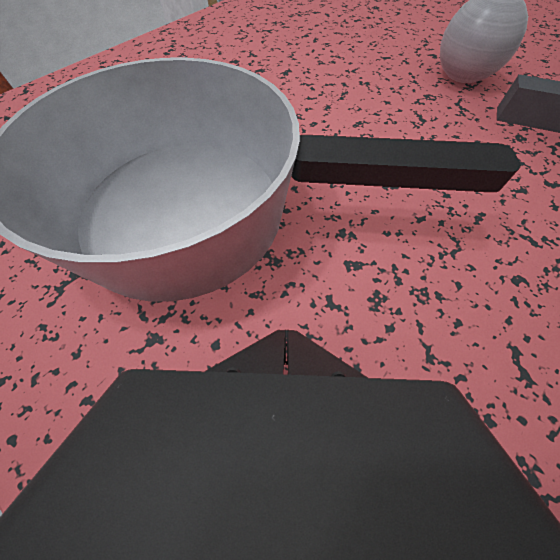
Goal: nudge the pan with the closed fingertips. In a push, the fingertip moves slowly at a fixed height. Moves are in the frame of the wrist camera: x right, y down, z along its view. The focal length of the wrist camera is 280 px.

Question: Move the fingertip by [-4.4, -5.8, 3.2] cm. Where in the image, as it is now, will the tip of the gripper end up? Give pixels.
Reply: [214, 231]

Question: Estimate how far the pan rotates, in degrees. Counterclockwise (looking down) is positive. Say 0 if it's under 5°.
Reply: 0
